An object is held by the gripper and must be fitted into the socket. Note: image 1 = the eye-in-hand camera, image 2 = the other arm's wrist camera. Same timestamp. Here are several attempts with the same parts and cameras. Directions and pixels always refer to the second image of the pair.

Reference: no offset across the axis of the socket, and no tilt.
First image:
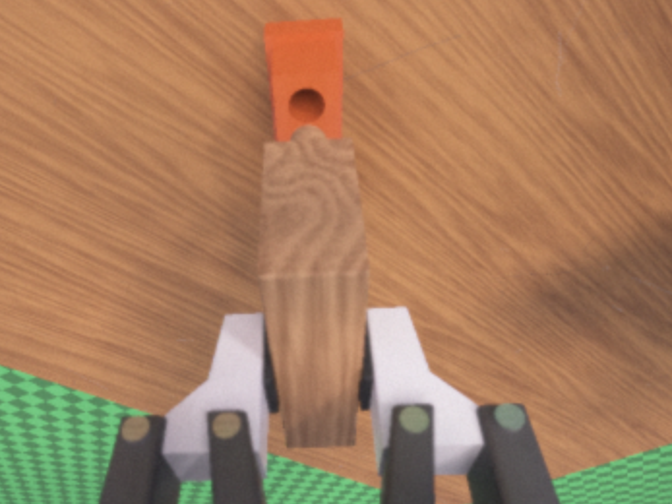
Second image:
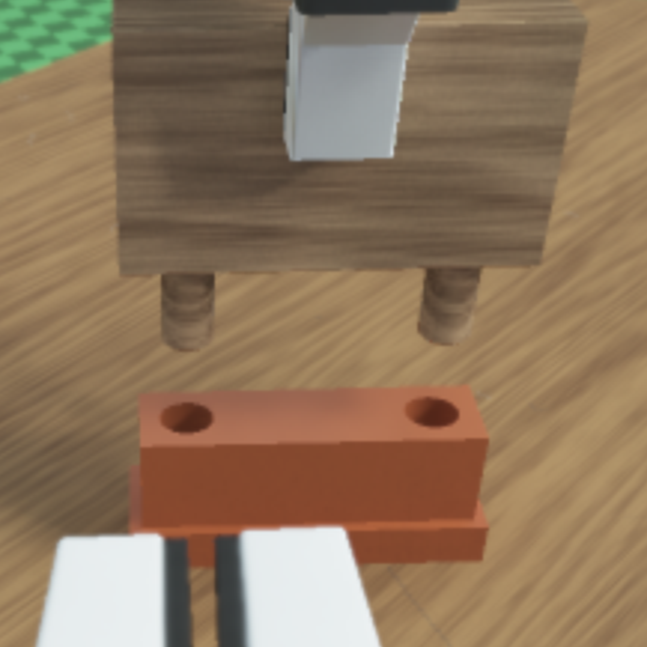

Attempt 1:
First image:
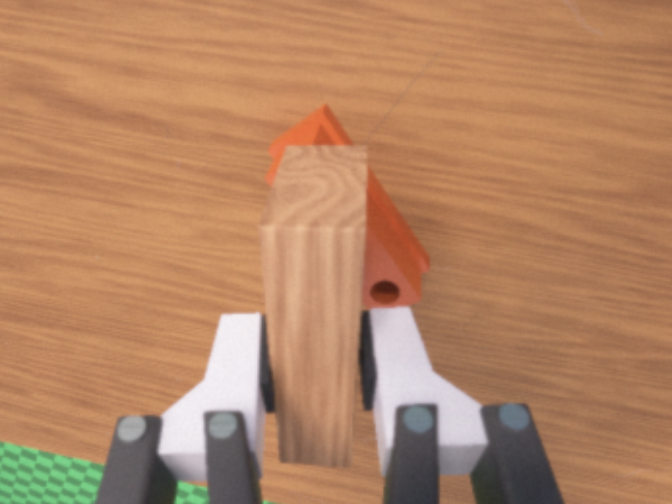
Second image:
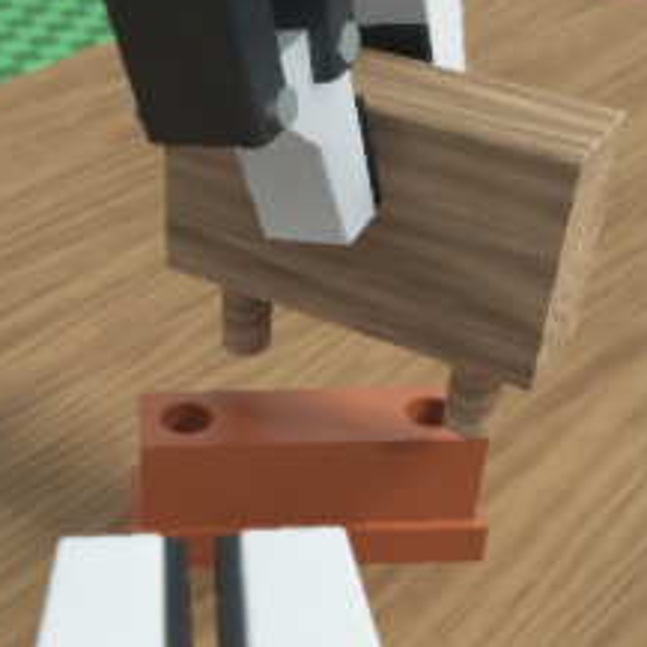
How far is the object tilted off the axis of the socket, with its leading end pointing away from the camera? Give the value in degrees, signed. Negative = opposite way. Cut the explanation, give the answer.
4
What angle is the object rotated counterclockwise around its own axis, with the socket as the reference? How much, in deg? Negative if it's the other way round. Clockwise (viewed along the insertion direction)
-35
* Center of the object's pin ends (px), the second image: [353, 383]
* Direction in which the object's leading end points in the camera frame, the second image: [0.03, 0.72, 0.70]

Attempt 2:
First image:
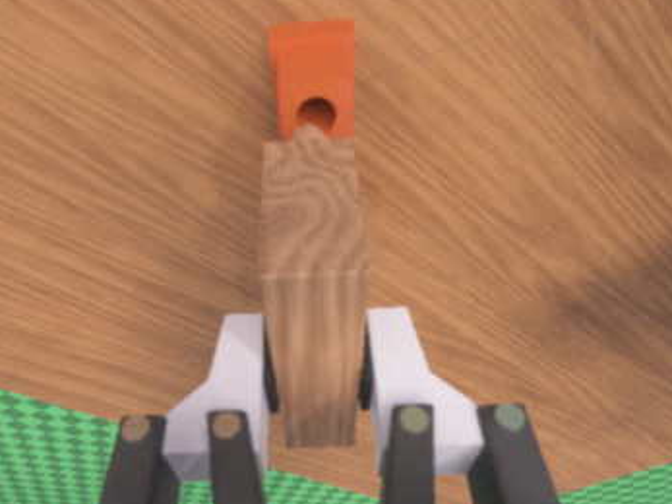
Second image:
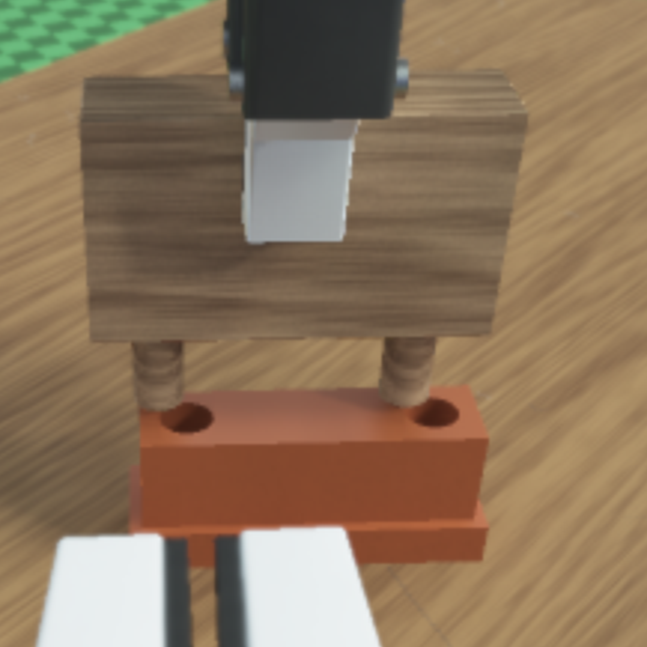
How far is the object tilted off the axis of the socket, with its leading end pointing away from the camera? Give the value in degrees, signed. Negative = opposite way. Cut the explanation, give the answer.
0
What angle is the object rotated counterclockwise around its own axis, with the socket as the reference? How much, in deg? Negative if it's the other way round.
-1
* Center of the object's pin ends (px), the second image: [280, 398]
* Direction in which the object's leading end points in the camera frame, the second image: [0.02, 0.77, 0.64]

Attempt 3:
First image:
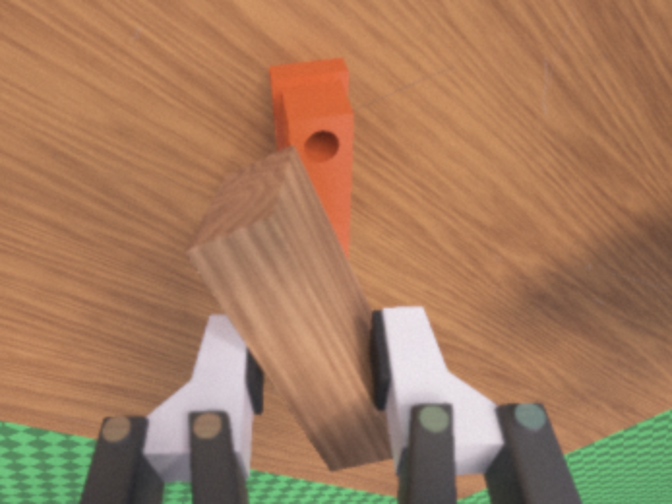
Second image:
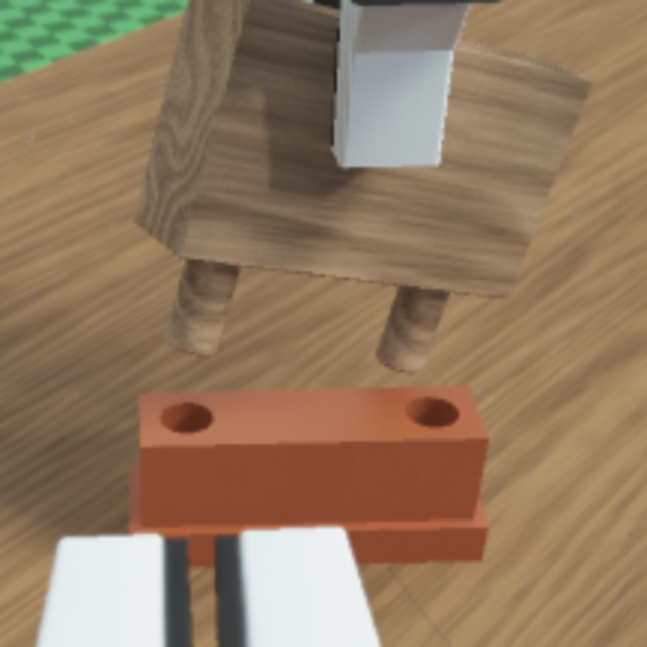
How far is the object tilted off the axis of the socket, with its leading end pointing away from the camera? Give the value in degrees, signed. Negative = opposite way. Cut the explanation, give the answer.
-14
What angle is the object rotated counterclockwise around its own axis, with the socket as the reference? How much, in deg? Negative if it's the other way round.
22
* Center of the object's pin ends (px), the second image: [298, 356]
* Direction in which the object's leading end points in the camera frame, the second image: [-0.24, 0.86, 0.45]

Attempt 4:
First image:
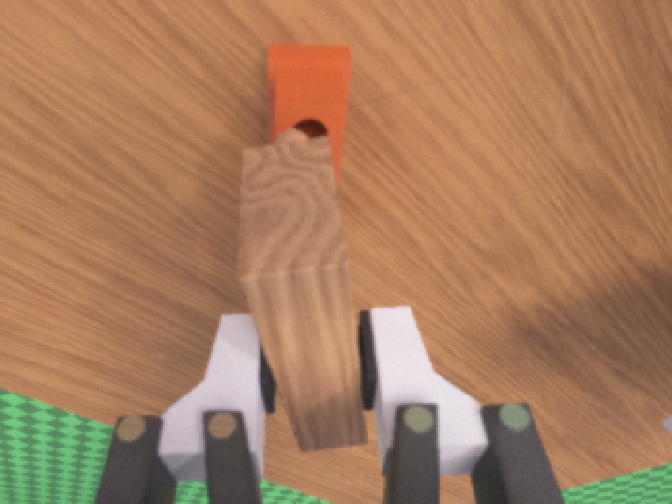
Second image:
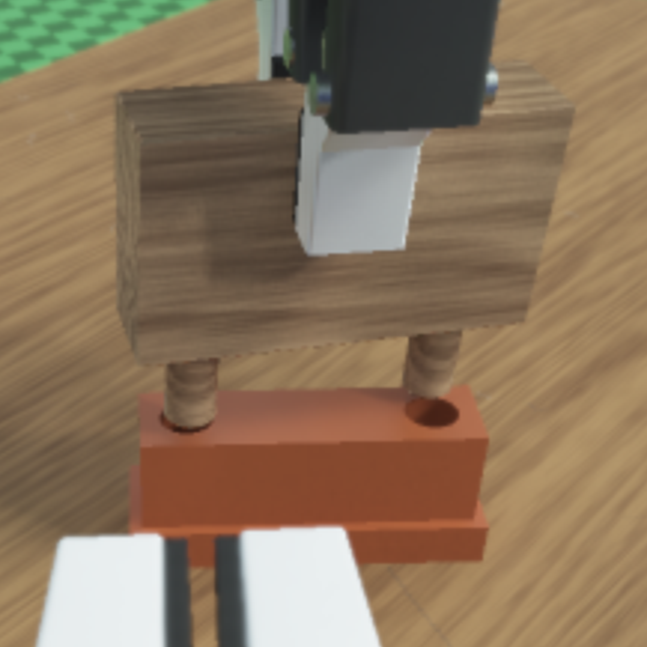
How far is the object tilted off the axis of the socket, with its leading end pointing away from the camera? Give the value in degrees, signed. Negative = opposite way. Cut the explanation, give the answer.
2
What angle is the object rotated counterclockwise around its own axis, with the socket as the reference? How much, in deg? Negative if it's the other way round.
11
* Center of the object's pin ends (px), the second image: [309, 400]
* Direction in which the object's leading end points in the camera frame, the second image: [-0.01, 0.75, 0.67]

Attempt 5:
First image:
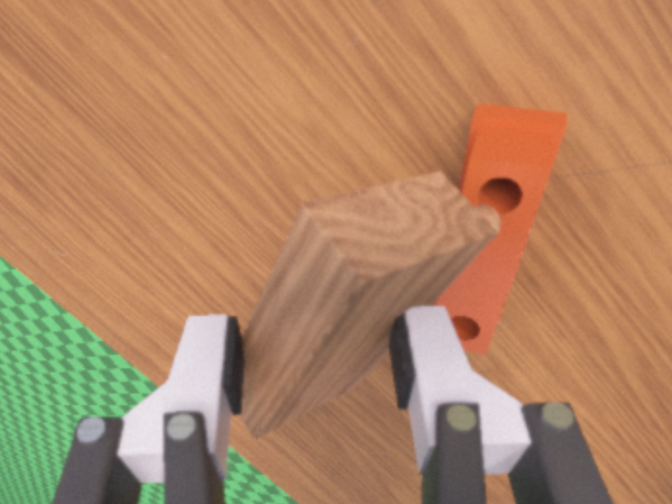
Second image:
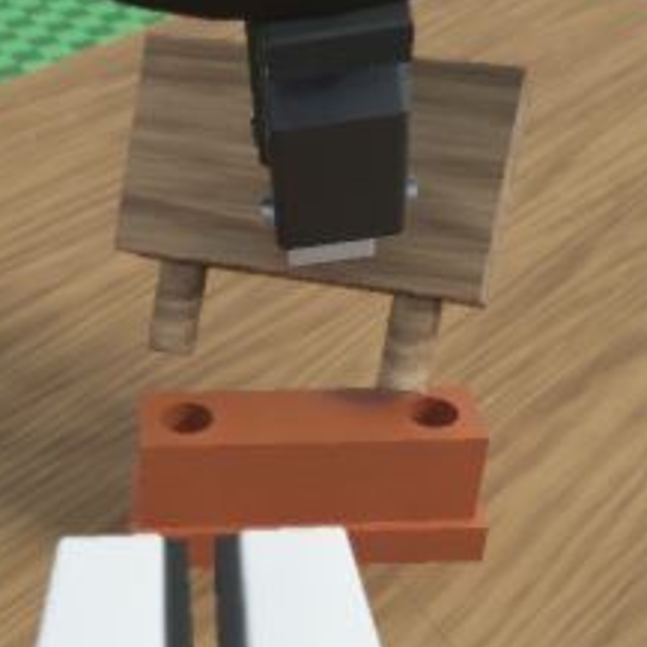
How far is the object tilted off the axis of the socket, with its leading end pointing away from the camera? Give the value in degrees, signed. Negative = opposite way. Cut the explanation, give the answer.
-31
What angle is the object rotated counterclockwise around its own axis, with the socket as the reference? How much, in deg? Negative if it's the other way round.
-23
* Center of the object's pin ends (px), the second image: [281, 372]
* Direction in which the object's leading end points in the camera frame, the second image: [-0.16, 0.97, 0.17]
